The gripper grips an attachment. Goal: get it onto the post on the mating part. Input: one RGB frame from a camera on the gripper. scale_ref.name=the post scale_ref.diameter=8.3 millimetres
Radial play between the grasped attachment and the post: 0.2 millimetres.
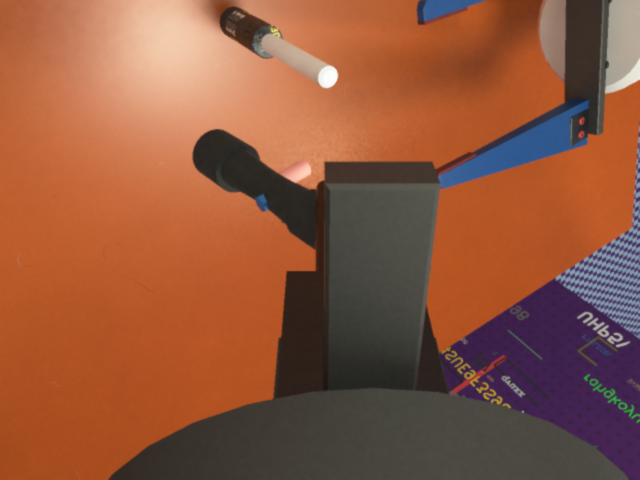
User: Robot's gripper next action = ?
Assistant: Tilt the attachment's tail end 11.5 deg left, pivoting on its leading end. Move the attachment 48.5 mm right and 20.3 mm up in the image. Then slide it straight on.
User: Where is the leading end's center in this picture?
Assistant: [214, 152]
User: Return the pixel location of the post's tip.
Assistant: [329, 78]
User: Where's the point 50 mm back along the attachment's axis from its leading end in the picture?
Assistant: [295, 205]
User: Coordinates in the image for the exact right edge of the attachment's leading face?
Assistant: [235, 146]
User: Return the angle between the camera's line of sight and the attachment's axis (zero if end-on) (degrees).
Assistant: 35.8 deg
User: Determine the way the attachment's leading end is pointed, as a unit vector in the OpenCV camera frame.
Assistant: [-0.62, -0.42, 0.66]
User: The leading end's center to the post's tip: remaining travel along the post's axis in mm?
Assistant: 1.9 mm
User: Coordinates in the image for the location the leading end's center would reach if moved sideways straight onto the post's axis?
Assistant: [331, 79]
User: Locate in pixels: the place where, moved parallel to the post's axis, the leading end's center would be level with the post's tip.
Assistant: [212, 150]
